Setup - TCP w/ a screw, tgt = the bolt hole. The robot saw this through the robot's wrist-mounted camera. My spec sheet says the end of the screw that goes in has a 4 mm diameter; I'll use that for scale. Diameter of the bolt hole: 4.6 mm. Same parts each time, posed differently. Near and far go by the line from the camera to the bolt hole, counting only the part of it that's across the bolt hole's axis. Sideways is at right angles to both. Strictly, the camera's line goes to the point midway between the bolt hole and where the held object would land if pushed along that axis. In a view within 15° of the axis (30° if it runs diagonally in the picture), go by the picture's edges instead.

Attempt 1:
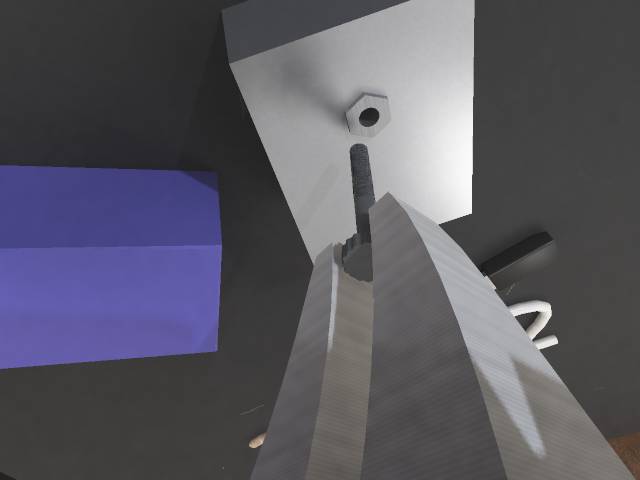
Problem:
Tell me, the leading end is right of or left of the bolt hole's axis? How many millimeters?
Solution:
left, 5.2 mm
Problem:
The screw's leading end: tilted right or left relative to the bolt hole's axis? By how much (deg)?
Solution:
right, 10°
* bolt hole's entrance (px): [369, 117]
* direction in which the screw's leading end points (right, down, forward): [0.00, -0.69, 0.72]

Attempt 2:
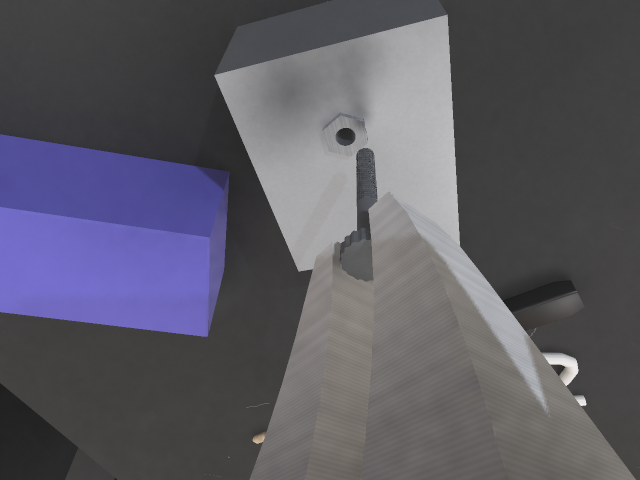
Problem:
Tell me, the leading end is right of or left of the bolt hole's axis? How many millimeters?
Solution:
right, 4.0 mm
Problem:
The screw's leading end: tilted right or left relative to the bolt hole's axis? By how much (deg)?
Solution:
right, 2°
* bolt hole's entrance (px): [345, 136]
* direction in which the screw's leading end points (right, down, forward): [0.06, -0.66, 0.75]
